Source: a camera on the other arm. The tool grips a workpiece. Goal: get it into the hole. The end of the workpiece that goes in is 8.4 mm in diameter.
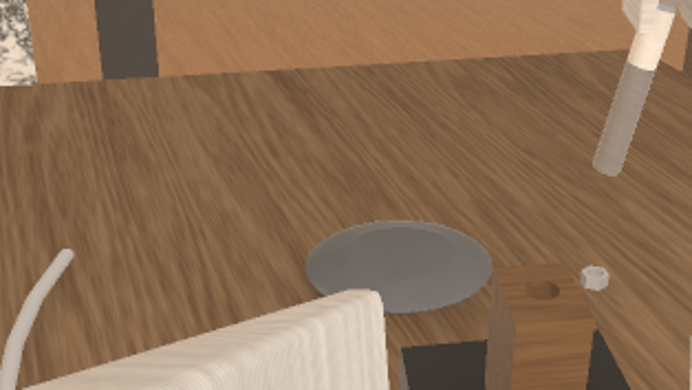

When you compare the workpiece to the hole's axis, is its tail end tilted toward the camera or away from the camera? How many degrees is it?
Toward, 1 degree

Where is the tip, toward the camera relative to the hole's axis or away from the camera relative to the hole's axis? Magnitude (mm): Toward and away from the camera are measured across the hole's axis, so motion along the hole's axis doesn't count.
Away, 5 mm

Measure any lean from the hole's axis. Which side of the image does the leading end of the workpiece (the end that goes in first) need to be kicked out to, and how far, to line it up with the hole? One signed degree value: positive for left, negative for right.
-11°

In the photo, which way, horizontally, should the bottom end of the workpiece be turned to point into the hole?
Right
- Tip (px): [605, 169]
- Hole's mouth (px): [542, 290]
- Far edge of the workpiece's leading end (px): [605, 164]
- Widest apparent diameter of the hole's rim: 37 px
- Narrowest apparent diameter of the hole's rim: 19 px
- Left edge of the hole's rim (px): [523, 288]
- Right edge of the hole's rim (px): [560, 291]
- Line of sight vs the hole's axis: 59 degrees
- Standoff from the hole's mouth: 40 mm
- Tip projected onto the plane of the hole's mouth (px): [590, 286]
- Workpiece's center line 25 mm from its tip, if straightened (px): [615, 88]
